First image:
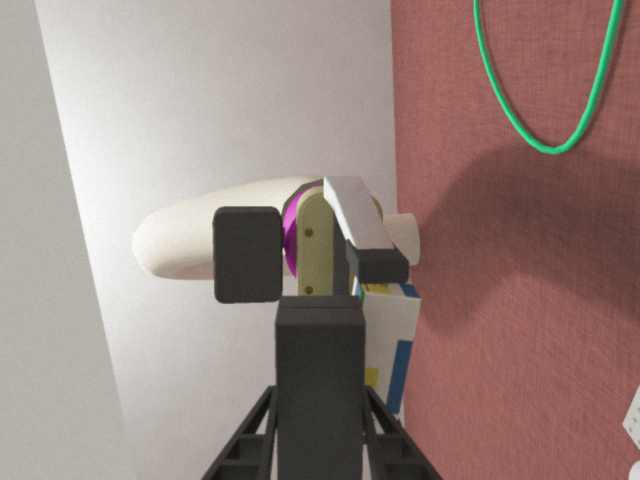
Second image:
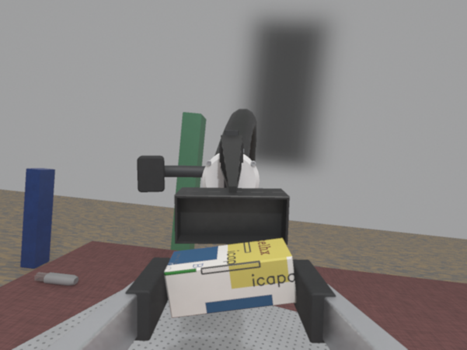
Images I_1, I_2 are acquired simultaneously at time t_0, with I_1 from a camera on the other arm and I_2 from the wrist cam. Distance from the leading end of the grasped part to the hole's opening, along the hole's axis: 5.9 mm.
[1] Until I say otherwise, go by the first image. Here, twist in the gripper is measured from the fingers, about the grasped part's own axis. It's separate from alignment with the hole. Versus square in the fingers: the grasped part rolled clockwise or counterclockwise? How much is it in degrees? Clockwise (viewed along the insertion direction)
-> Counterclockwise, 8°
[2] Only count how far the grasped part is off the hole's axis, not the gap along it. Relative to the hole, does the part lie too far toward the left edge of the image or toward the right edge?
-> It lies too far toward the right edge.
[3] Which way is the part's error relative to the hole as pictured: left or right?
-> Right
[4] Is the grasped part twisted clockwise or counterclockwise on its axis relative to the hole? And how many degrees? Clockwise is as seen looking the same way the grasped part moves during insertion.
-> Counterclockwise, 8°
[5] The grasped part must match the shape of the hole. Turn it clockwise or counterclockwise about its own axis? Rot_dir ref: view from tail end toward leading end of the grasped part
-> Clockwise
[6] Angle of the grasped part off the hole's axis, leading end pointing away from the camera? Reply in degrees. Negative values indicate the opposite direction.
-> 0
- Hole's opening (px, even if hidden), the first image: (319, 377)
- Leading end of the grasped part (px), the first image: (378, 368)
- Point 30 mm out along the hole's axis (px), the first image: (318, 339)
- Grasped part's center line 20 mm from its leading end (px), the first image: (372, 343)
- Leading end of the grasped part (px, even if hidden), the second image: (230, 264)
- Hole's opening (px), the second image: (231, 220)
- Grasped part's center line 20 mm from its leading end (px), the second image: (231, 285)
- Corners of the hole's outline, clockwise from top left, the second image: (176, 197), (287, 199), (285, 242), (177, 241)
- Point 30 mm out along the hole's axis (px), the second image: (232, 242)
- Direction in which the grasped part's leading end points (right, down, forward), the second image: [-0.02, -0.13, 0.99]
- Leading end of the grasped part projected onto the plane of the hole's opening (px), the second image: (230, 259)
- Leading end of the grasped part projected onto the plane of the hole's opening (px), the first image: (380, 376)
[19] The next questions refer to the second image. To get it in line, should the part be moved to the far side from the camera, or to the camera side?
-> To the camera side, 20 mm.
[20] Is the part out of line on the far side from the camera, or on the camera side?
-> On the far side from the camera, 20 mm.
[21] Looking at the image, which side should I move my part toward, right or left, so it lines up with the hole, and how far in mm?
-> Right, 1 mm
